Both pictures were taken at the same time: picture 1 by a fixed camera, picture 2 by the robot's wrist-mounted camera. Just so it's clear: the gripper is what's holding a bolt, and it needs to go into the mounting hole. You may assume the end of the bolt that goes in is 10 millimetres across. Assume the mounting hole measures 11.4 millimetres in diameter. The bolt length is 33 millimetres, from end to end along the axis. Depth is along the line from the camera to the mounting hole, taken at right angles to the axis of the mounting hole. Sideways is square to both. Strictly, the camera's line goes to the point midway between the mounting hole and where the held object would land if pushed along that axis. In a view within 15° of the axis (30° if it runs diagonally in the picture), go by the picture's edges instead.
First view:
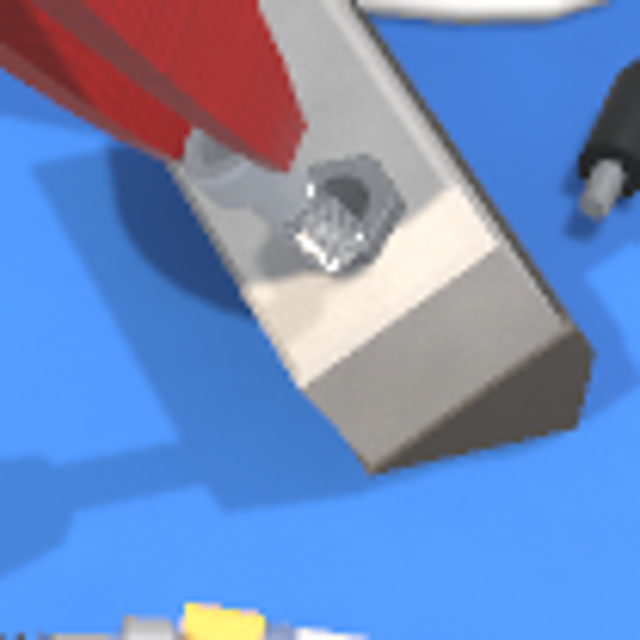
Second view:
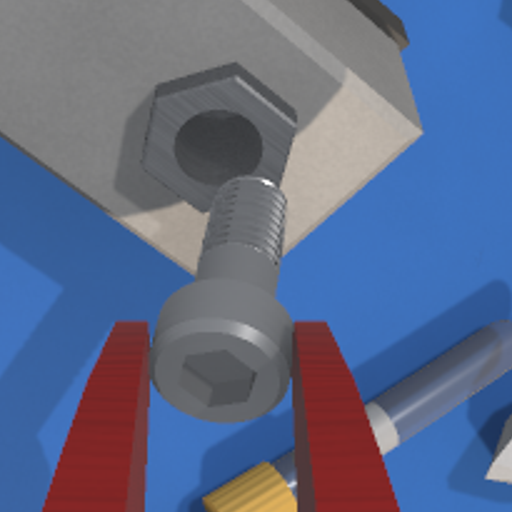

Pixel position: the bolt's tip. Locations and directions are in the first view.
[338, 244]

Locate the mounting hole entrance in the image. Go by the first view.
[336, 206]

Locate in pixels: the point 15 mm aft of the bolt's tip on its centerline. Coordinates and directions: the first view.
[285, 197]

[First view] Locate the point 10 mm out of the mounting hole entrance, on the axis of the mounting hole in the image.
[308, 174]

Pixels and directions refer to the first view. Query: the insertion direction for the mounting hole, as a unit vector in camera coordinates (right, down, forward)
[0.46, 0.50, 0.74]

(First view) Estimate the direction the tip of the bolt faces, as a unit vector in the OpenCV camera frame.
[0.57, 0.49, 0.66]

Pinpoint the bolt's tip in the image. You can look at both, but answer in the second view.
[251, 205]

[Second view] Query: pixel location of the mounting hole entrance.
[218, 148]

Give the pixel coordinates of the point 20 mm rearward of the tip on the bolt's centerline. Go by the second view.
[231, 303]

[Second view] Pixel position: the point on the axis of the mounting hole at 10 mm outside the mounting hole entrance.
[218, 191]

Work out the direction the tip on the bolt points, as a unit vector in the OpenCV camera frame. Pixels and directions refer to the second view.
[0.13, -0.52, 0.84]

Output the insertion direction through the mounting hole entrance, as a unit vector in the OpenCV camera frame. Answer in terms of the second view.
[0.00, -0.51, 0.86]

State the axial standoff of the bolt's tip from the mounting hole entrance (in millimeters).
1.8

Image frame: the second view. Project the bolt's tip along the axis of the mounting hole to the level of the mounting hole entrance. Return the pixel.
[250, 197]

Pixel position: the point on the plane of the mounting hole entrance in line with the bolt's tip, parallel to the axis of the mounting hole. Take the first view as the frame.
[343, 250]

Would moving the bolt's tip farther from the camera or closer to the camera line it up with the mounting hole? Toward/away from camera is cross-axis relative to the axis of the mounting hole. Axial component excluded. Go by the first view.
Farther

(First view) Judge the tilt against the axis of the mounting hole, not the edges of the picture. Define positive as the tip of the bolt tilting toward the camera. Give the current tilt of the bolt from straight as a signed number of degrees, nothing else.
6

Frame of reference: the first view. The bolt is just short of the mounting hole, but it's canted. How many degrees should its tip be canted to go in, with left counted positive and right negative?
+5°

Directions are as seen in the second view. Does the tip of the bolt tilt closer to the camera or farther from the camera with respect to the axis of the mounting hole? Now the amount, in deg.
1 degree closer

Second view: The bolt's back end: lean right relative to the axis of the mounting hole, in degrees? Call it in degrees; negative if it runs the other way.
-8

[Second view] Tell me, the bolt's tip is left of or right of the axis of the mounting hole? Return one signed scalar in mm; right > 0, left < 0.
4.1
